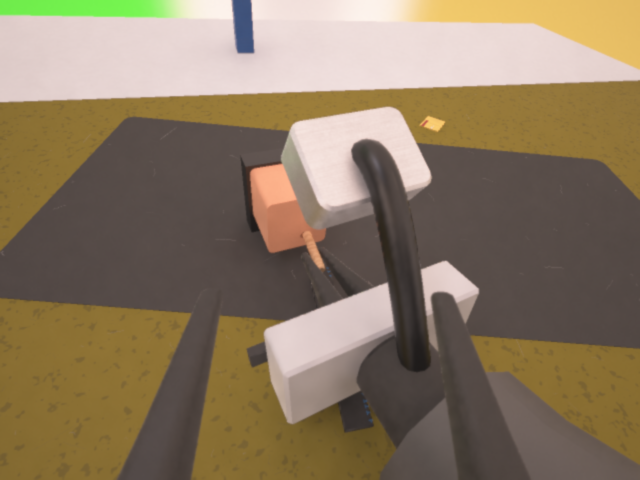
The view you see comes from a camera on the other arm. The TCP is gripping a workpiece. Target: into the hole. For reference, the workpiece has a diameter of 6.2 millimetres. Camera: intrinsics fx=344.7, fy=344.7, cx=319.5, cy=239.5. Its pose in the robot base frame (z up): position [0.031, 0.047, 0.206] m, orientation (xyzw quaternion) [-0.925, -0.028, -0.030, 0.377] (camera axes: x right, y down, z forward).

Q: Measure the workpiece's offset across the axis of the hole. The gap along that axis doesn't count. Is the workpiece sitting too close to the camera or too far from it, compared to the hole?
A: Too close
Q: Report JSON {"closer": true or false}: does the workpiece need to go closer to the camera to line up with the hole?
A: {"closer": false}
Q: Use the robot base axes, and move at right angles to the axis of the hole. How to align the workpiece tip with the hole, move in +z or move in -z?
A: -z
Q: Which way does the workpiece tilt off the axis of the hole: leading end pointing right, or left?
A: right
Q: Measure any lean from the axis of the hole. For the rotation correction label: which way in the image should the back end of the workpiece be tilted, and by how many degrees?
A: Right, 4.5°
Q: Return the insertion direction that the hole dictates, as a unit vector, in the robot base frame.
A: [-0.41, 0.91, 0.00]
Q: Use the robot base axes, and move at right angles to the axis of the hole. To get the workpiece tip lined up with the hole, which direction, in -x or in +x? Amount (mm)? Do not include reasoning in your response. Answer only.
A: 0 mm
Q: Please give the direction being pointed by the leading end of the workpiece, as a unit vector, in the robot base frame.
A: [-0.31, 0.95, -0.06]
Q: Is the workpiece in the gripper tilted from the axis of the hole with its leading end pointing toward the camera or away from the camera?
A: away
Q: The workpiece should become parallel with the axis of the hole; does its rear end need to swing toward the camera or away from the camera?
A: away
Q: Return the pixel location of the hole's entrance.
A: [305, 234]
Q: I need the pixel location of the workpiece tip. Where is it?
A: [306, 233]
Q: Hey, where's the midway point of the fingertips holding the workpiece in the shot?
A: [312, 252]
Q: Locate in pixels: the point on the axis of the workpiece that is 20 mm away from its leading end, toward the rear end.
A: [313, 252]
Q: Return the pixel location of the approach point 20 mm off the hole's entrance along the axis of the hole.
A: [315, 254]
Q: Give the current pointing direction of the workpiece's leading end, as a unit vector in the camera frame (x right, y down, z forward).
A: [-0.29, -0.66, 0.69]
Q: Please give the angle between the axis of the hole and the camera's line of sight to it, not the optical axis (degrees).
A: 49.6
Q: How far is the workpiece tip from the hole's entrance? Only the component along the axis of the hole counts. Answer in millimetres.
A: 1 mm
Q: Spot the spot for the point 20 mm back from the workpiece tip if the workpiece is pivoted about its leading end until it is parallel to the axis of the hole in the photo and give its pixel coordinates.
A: [316, 252]
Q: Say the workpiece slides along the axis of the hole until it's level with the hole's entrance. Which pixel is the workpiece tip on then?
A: [305, 232]
